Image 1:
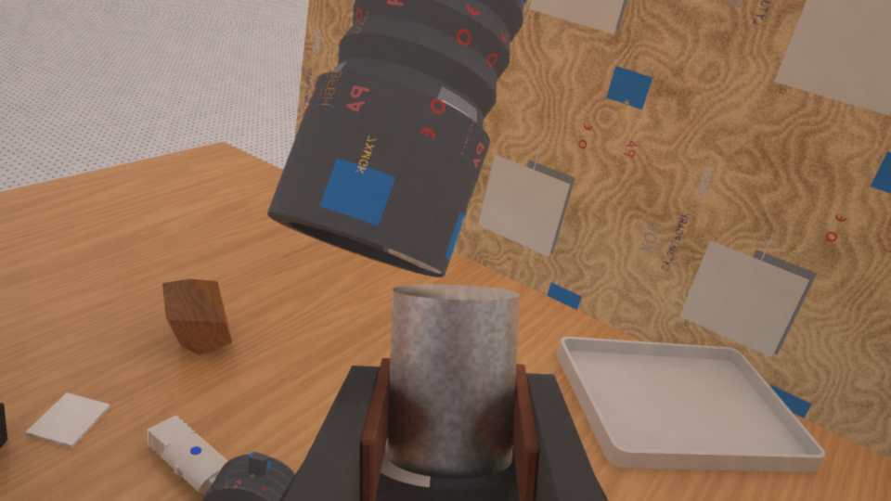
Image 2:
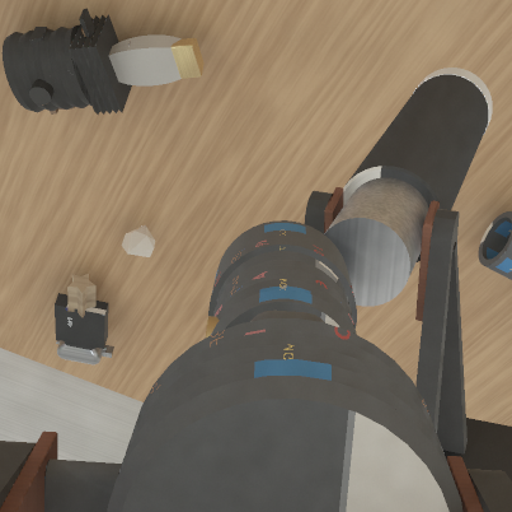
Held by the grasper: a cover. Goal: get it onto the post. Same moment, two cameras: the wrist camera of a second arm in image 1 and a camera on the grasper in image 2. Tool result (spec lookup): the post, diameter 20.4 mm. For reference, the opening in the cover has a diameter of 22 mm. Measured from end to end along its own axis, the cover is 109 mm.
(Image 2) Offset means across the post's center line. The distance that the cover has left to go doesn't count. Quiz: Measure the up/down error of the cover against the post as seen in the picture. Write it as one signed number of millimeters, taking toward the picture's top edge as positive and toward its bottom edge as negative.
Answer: -5 mm
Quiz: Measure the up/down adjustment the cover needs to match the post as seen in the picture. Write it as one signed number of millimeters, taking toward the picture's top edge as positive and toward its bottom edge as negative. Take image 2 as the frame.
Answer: +5 mm
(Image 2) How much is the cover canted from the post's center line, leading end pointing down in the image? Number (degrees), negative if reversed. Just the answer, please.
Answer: 9.5
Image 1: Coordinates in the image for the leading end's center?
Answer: (356, 247)
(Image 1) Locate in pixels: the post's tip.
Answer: (456, 291)
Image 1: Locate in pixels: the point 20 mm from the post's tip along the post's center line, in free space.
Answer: (461, 166)
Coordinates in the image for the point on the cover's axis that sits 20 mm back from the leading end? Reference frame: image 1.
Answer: (399, 127)
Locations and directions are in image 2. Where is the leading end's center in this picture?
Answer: (282, 285)
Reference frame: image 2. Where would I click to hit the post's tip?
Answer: (362, 262)
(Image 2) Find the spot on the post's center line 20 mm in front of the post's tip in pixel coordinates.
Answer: (340, 302)
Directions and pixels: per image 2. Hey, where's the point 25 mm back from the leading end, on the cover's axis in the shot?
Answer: (282, 321)
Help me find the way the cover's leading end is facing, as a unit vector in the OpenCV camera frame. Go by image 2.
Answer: [0.01, -0.28, 0.96]
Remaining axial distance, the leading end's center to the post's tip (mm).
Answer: 7 mm
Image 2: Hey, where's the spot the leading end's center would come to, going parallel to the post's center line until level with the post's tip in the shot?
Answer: (291, 273)
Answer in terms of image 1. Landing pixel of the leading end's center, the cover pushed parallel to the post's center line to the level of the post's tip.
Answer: (354, 291)
